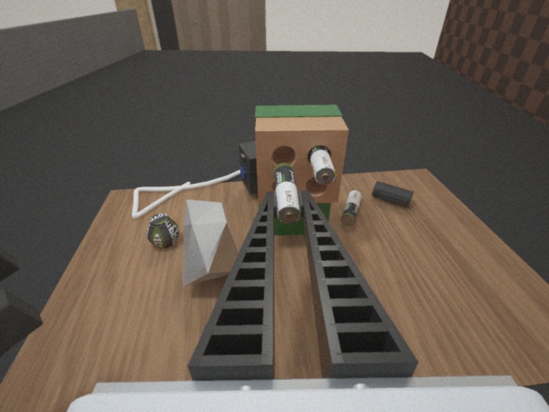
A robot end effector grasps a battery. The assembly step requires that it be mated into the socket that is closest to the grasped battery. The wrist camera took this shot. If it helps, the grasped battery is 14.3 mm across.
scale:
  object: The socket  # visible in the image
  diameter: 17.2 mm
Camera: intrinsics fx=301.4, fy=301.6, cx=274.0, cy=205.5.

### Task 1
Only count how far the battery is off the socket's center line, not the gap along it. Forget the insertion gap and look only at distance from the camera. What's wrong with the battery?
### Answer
Too far from the camera.
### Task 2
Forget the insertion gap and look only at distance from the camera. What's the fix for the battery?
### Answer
Move it toward the camera.
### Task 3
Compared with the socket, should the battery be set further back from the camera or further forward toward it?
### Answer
Further forward
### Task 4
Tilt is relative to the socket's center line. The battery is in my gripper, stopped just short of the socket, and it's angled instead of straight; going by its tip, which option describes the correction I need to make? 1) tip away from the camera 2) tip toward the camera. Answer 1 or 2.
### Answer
1
